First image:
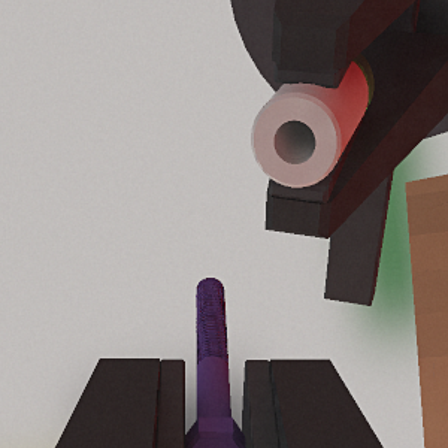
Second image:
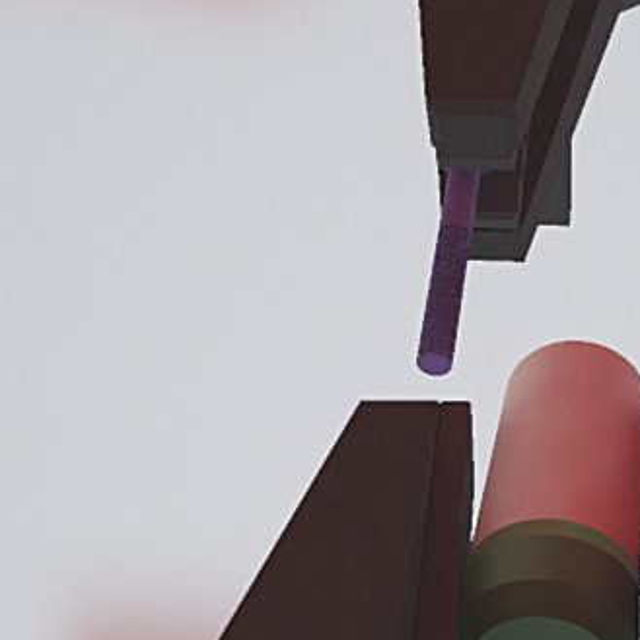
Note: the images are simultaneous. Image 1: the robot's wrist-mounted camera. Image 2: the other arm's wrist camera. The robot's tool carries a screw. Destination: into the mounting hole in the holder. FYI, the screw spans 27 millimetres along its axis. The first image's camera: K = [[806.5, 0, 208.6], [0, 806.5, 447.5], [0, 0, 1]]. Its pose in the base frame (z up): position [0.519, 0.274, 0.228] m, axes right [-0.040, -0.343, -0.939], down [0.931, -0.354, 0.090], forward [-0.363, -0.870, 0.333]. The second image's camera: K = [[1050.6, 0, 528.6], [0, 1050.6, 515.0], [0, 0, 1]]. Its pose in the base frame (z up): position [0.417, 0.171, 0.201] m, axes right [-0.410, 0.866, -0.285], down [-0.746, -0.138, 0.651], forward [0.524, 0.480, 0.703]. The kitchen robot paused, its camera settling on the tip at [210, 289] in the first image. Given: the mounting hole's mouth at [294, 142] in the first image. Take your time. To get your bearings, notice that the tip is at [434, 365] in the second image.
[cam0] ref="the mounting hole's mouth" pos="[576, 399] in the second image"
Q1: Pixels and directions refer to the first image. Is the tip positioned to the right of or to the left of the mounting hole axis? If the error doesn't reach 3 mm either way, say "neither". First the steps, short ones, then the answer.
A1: Tip at [210, 289], mounting hole at [294, 142]
Gap along the axis ≈ 11.5 mm
Pushed straight in, it lands at [240, 244]
Its miss has a component of 49.5 px left
Scale that way ≈ 8.96 px/mm
Offset = 49.5 / 8.96 = 5.5 mm
Answer: left
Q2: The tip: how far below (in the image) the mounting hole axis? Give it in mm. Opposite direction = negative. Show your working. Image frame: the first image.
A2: Tip at [210, 289], mounting hole at [294, 142]
Gap along the axis ≈ 11.5 mm
Pushed straight in, it lands at [240, 244]
Its miss has a component of 107.7 px toward the bottom of the picture
Scale that way ≈ 8.98 px/mm
Offset = 107.7 / 8.98 = 12.0 mm
Answer: 12.0
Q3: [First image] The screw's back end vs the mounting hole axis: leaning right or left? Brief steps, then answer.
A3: Tip at [210, 289]
20 mm back along its center line: [213, 406]
If it were straight, that would be at [139, 393]
The difference has a component of 71.3 px right
At about 11.29 px/mm, that's 71.3 / 11.29 = 6.3 mm
Its back end leans asin(6.3 / 20) = 18° that way, so its tip points left
Answer: right
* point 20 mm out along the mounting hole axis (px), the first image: [242, 215]
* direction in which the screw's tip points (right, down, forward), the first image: [-0.01, -0.64, 0.76]
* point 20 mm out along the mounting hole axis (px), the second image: [594, 263]
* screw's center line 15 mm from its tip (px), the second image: [455, 232]
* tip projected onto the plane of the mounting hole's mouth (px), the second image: [405, 451]
